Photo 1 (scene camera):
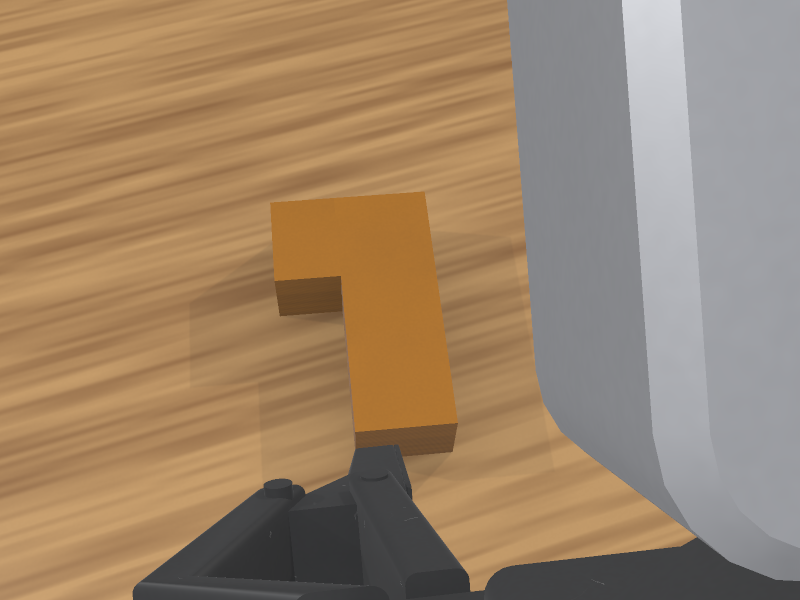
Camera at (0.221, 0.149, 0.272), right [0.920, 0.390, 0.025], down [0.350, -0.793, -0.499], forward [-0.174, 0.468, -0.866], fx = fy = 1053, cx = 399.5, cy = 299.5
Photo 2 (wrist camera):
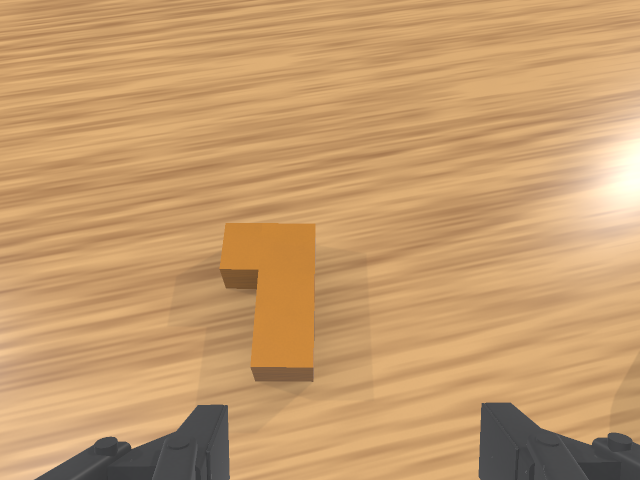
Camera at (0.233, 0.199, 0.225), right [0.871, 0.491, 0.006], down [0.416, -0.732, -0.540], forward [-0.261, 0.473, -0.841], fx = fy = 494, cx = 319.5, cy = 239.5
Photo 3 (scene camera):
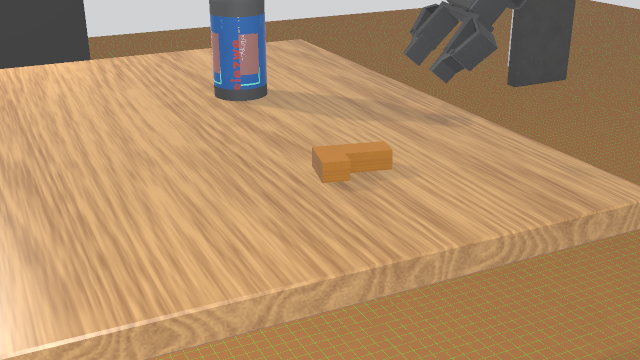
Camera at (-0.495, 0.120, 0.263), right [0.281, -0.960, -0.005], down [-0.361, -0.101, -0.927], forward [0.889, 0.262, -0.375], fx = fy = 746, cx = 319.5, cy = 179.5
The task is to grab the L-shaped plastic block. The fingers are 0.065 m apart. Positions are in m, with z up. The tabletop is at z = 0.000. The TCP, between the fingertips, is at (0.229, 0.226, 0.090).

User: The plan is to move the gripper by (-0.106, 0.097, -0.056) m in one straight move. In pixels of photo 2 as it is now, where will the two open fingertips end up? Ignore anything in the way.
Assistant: (183, 175) and (313, 175)

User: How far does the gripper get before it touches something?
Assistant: All the way
